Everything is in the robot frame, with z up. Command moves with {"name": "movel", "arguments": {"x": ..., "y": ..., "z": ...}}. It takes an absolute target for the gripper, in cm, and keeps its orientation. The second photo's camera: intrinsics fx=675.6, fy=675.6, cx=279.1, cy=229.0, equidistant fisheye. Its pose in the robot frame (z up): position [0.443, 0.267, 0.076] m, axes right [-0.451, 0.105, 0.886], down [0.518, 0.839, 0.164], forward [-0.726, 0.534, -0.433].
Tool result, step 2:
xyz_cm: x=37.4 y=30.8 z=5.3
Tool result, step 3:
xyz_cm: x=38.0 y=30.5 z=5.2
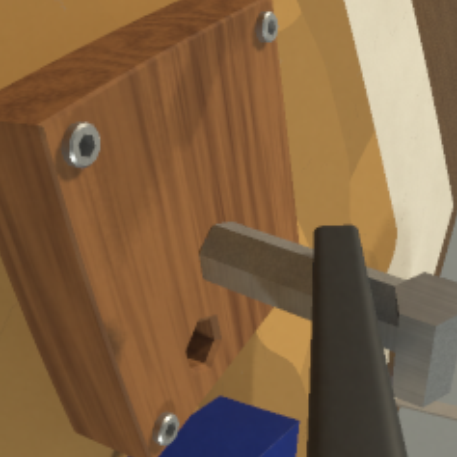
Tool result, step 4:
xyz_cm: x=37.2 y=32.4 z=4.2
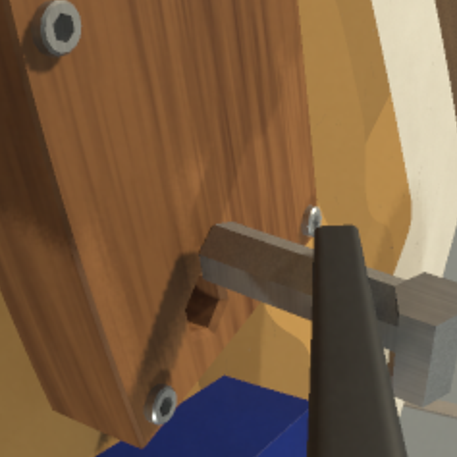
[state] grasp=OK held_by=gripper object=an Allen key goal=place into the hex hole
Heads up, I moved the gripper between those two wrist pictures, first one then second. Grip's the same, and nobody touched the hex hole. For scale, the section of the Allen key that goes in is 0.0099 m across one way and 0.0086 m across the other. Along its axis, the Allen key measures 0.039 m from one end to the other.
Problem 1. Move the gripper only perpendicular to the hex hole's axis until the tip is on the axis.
{"name": "movel", "arguments": {"x": 37.3, "y": 33.5, "z": 4.2}}

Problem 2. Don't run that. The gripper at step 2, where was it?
x=37.4 y=30.8 z=5.3

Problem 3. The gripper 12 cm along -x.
{"name": "movel", "arguments": {"x": 25.2, "y": 32.4, "z": 4.2}}
